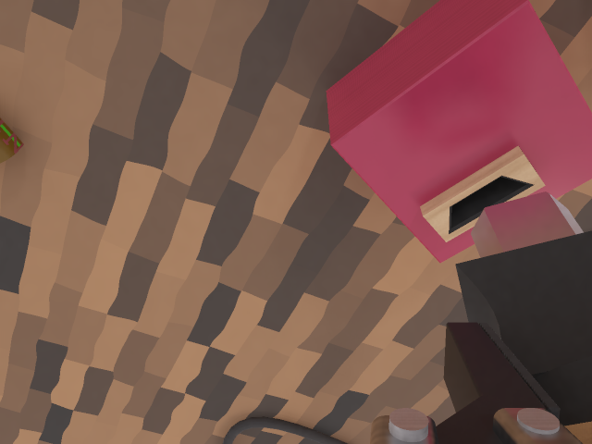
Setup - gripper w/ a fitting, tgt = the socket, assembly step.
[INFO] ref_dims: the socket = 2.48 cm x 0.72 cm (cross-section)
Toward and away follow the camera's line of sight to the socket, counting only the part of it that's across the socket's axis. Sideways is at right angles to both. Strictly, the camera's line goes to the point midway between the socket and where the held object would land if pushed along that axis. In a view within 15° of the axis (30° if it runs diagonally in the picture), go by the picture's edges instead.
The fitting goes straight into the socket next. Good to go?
Not yet. Twist the fitting 21 deg anticlockwise, as seen from its rear end. Shift the fitting 6.5 mm to the left and 6.2 mm away from the viewer. Then push it straight in.
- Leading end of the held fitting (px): (515, 209)
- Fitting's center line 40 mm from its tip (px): (584, 334)

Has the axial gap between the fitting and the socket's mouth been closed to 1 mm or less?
No
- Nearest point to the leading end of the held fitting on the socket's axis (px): (499, 236)
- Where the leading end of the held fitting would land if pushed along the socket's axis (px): (496, 175)
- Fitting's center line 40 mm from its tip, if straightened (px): (584, 330)
